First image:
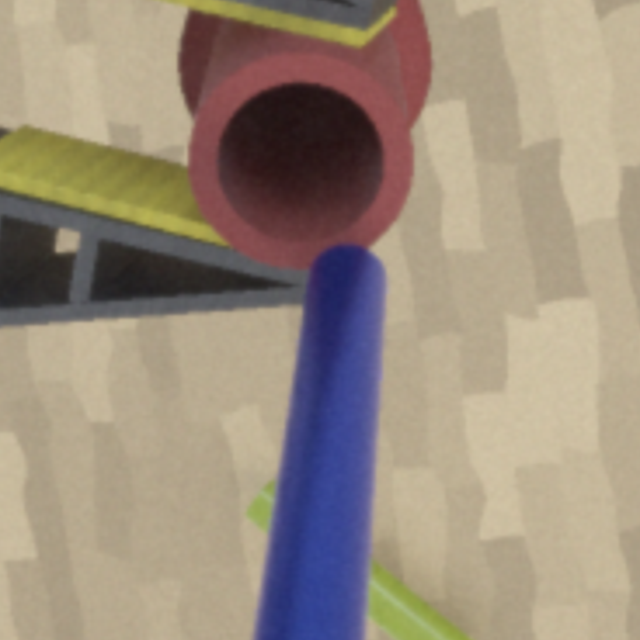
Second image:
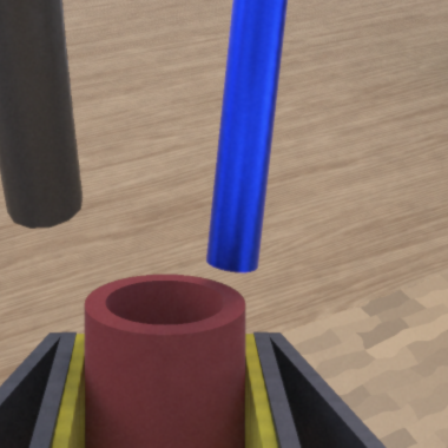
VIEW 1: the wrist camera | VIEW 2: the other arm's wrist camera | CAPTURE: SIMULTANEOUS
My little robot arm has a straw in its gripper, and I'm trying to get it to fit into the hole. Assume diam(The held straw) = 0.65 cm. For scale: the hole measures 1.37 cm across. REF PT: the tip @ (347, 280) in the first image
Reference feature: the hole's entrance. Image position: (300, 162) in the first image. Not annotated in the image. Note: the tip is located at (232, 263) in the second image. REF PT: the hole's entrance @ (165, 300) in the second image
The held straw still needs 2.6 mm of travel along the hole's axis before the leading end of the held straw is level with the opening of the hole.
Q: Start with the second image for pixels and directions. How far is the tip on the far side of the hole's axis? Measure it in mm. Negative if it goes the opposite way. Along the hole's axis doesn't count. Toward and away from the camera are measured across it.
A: 6.0
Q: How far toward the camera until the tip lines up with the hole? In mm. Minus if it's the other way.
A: 6.0
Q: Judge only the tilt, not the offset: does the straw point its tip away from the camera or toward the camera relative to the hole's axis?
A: Away
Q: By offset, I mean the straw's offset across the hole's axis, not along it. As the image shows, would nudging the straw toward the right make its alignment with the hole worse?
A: Yes
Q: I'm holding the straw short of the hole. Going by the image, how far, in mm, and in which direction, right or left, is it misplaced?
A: 8.0 mm, right
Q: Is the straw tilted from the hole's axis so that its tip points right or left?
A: Left
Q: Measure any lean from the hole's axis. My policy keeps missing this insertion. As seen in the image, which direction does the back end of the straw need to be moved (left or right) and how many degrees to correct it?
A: Left, 6 degrees
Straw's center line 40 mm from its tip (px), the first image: (318, 554)
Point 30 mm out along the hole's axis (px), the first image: (295, 292)
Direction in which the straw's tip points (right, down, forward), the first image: [0.11, -0.35, 0.93]
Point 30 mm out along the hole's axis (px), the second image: (165, 39)
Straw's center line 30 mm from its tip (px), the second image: (258, 20)
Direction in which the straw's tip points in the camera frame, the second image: [-0.09, 0.99, 0.09]
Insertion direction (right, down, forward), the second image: [0.00, 1.00, 0.05]
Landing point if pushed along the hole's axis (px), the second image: (231, 283)
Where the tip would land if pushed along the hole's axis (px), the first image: (347, 269)
